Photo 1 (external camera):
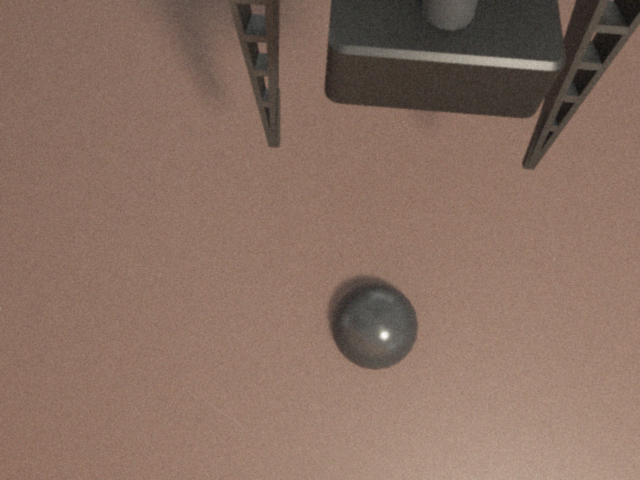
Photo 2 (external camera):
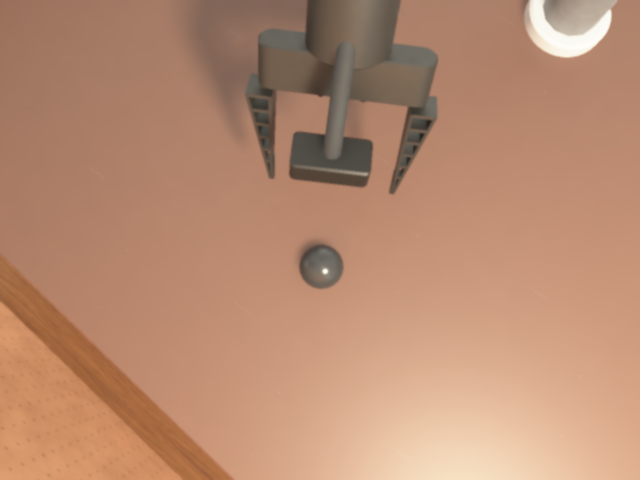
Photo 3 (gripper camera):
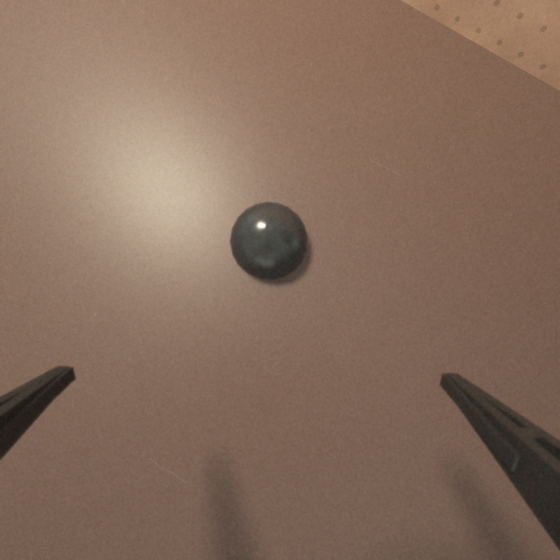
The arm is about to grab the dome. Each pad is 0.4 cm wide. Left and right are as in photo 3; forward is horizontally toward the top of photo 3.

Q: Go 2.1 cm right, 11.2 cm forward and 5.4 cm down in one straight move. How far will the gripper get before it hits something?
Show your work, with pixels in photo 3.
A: Path of the gripper's tip: (260, 375) to (304, 156)
Height above the table: 7.6 cm to 2.3 cm
Nothing is in the way.
Answer: All the way
